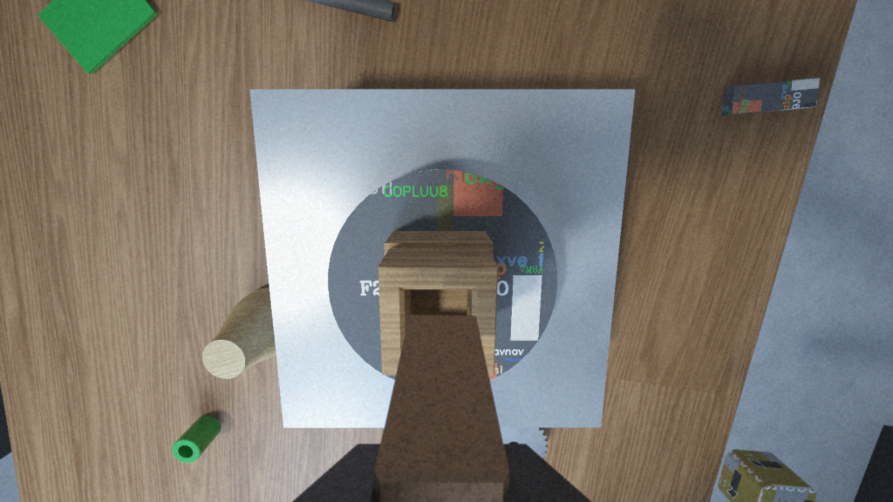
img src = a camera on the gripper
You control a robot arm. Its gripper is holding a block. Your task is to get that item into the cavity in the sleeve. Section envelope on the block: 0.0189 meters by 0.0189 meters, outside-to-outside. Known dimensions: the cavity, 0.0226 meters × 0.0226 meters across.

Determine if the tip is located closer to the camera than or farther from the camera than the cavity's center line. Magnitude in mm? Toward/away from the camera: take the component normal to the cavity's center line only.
Closer, 1 mm

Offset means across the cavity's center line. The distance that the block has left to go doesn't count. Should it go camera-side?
No.

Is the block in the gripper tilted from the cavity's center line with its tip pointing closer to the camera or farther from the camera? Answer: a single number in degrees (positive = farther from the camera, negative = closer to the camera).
0

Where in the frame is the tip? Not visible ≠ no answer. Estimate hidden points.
(442, 344)

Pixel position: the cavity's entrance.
(438, 322)

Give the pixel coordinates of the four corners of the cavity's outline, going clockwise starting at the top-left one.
(403, 290), (472, 290), (471, 353), (405, 353)

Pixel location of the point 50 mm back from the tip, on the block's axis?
(442, 473)

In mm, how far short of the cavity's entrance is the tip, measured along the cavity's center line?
18 mm

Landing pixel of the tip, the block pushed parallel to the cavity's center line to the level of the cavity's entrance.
(442, 321)

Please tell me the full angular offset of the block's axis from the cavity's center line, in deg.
0°
